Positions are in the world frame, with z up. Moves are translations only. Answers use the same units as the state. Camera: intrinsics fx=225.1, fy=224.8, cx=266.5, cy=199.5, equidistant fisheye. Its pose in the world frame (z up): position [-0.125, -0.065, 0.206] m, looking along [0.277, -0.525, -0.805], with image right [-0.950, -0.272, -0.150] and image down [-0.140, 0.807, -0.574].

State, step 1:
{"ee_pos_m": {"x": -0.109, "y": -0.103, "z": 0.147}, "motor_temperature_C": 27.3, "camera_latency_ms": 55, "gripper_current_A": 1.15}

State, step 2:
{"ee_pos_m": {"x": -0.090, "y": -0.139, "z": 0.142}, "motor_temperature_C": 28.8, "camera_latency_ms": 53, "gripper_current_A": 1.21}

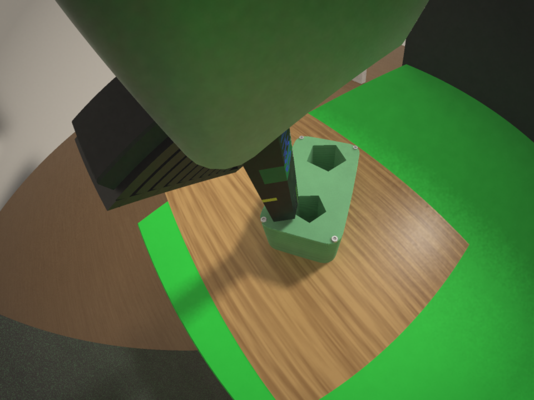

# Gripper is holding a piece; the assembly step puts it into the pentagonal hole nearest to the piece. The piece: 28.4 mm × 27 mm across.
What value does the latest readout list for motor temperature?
28.8 C
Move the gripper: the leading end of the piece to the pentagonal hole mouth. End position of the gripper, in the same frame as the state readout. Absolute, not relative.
{"x": -0.111, "y": -0.145, "z": 0.137}
